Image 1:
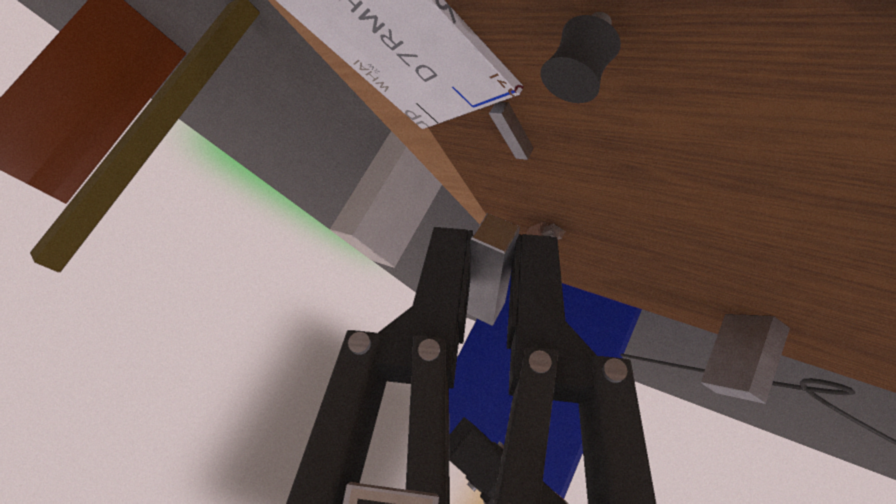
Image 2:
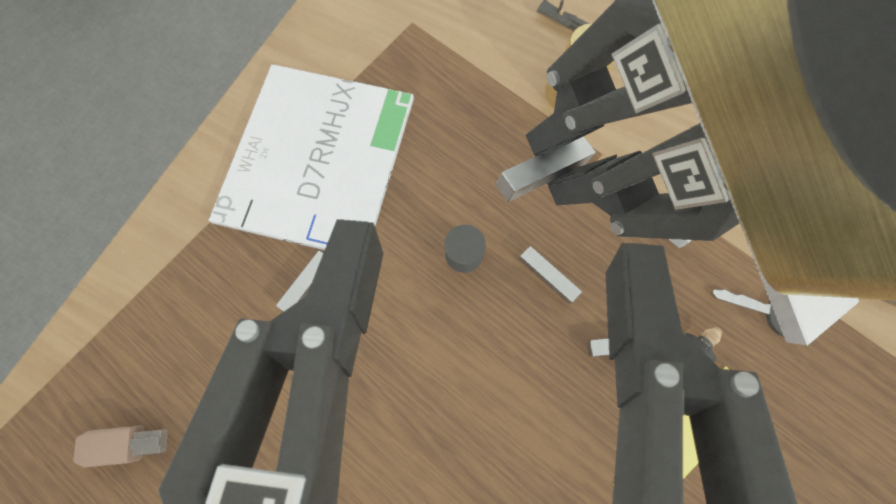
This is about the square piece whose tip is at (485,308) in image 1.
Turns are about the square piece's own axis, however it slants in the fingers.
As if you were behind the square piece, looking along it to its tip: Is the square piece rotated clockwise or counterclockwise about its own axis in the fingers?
Clockwise
